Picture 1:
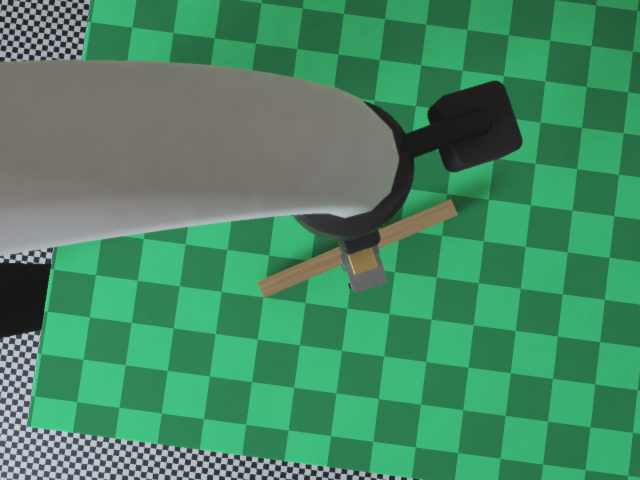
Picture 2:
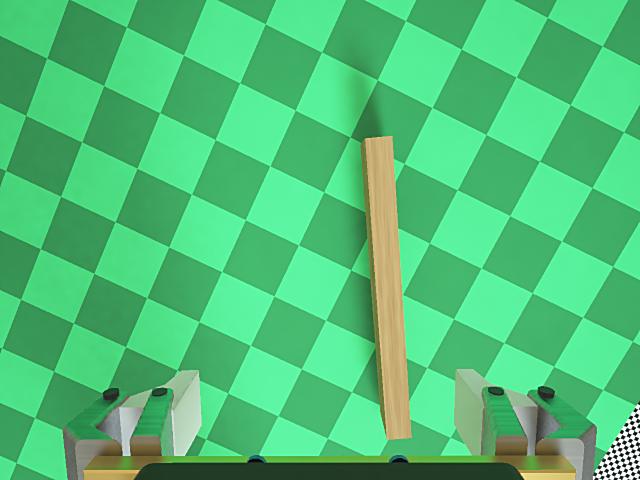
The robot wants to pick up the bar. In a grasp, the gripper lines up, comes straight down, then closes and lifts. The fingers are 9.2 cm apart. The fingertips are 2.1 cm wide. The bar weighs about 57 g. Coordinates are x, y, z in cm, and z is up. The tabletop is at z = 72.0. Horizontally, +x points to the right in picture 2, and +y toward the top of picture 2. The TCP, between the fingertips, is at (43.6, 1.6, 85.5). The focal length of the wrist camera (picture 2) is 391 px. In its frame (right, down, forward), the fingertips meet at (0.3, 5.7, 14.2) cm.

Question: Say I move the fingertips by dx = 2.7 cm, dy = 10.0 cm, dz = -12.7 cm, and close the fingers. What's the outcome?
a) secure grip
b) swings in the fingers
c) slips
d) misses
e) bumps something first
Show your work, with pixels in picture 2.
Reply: Open fingertips: (296, 150) and (438, 148)
Their height above the table: 0.8 cm
Way in: clear.
The fingers overlap it by 2.3 cm from their tips.
Width at the pads: 1.7 cm
Once gripped, the pads press on it about 5° from head-on.
Weight: about 57 g
Center of mass: (385, 289), 9.1 cm horizontally from the middle of where it's gripped
The pads can hold that.
Answer: a

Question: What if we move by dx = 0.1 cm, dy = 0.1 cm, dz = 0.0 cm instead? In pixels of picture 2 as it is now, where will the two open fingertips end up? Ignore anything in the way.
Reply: (202, 395) and (457, 394)

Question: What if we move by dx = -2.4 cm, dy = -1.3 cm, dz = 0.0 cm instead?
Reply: (136, 430) and (386, 430)

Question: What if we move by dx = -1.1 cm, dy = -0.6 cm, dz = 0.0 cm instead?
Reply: (171, 412) and (424, 412)

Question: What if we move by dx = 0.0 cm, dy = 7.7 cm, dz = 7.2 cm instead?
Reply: (35, 179) and (631, 173)

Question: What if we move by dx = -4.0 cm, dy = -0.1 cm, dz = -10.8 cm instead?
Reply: (191, 309) and (335, 308)

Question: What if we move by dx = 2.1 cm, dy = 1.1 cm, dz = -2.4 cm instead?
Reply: (266, 343) and (486, 341)

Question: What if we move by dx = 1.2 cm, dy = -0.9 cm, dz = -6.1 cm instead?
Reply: (260, 352) and (438, 351)

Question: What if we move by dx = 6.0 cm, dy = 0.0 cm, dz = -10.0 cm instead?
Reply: (348, 312) and (499, 311)
